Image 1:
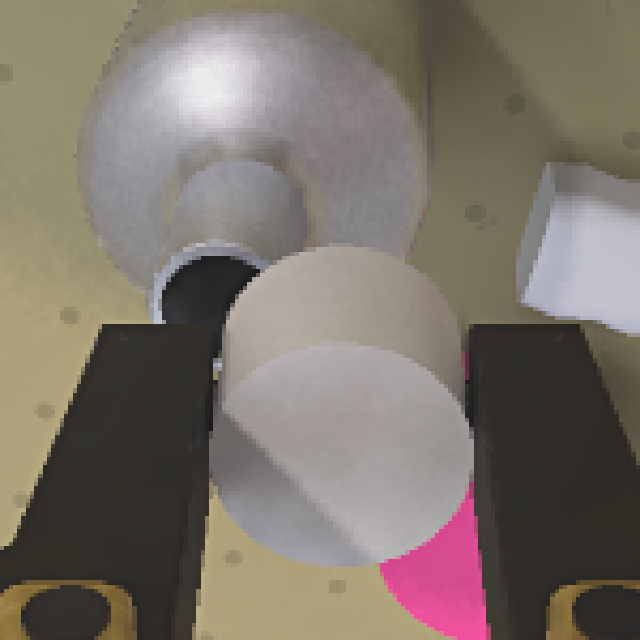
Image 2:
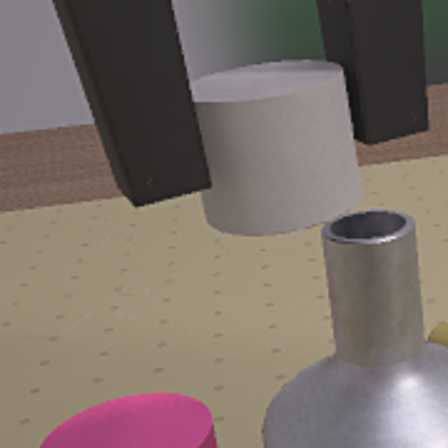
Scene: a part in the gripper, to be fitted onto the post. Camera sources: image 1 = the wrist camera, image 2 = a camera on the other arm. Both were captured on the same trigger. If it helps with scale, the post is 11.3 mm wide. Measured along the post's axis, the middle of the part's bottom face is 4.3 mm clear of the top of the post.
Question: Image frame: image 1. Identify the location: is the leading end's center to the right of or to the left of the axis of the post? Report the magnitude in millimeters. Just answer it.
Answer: 9.6 mm right
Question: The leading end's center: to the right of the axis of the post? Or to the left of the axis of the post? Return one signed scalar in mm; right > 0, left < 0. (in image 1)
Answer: 9.6
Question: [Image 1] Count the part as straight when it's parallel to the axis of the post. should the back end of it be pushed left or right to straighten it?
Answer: left
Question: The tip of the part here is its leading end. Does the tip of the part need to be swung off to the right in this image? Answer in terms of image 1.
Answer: Yes.
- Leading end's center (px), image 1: (341, 351)
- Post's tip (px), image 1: (220, 309)
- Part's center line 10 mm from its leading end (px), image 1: (341, 421)
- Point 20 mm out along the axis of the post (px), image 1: (186, 448)
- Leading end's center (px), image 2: (285, 206)
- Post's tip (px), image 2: (368, 224)
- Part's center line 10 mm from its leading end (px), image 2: (269, 122)
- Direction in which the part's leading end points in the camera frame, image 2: [0.10, 0.92, 0.37]
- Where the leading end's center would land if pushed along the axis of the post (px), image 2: (290, 241)
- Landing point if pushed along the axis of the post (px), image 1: (344, 324)
